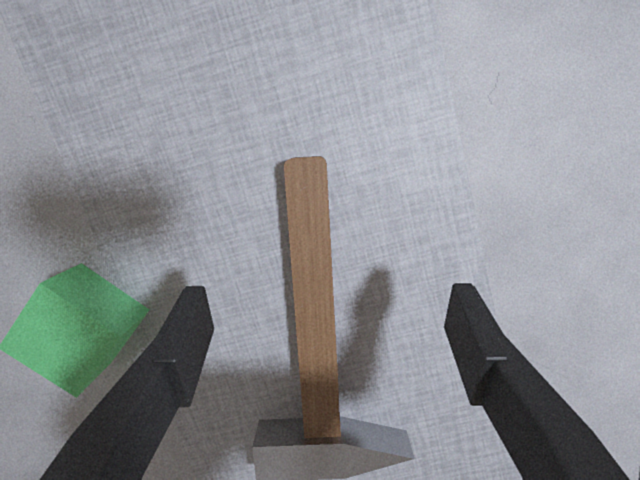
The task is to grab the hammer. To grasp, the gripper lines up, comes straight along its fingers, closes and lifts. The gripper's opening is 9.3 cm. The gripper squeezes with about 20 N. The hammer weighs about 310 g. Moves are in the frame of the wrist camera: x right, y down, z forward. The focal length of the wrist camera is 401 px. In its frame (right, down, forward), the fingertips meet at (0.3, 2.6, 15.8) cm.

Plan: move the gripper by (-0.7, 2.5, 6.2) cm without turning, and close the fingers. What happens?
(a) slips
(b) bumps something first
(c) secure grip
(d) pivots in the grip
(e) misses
c

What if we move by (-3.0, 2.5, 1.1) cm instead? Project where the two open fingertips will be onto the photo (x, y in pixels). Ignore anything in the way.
(147, 362) and (367, 360)

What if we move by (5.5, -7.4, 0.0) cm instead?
(350, 121) and (589, 117)

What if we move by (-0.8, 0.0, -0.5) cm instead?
(185, 310) and (430, 307)

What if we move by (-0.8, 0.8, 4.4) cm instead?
(217, 308) and (402, 307)

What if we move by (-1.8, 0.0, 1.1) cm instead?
(175, 303) and (397, 301)

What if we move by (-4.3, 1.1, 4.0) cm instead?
(144, 316) and (333, 314)

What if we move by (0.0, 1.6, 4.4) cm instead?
(234, 324) and (419, 323)
